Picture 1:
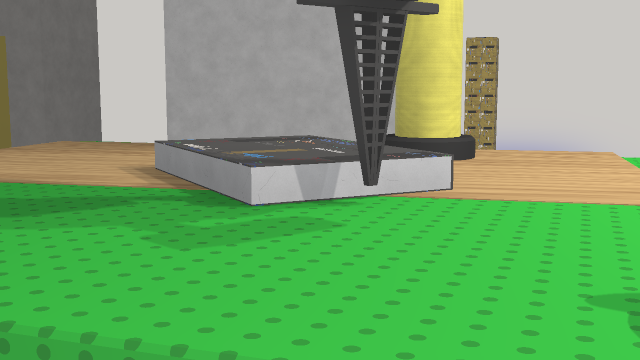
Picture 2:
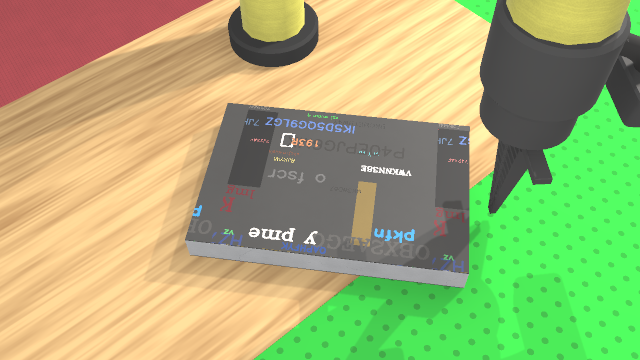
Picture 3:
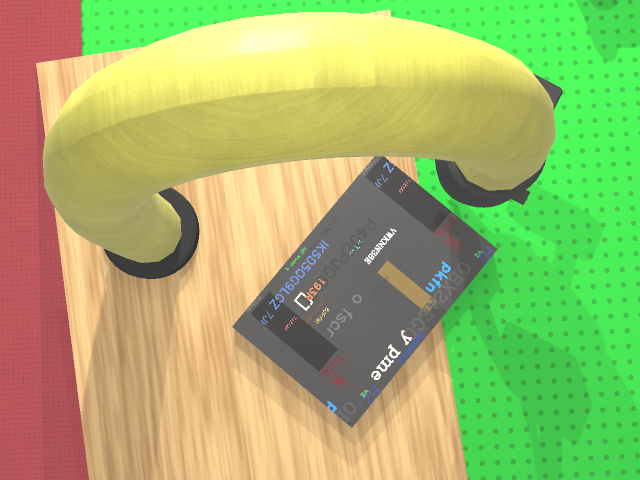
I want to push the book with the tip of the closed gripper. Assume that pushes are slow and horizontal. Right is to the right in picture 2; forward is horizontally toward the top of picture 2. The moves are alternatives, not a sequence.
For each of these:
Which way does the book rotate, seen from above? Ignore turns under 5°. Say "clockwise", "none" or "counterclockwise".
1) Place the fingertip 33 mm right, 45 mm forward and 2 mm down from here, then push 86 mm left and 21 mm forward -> counterclockwise
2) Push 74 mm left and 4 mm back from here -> clockwise
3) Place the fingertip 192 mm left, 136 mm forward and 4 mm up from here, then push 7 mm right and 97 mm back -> counterclockwise
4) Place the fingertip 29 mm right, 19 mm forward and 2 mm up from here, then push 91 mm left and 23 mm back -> clockwise
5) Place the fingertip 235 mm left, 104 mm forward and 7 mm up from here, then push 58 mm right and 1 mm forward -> clockwise
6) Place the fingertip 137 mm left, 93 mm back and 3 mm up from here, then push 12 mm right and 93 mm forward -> none
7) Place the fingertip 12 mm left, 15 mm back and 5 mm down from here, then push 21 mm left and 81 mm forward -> counterclockwise
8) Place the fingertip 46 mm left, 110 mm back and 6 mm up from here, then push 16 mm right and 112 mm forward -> counterclockwise
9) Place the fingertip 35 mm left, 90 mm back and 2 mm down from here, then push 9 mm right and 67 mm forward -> counterclockwise
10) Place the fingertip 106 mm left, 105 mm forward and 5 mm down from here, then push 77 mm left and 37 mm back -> counterclockwise
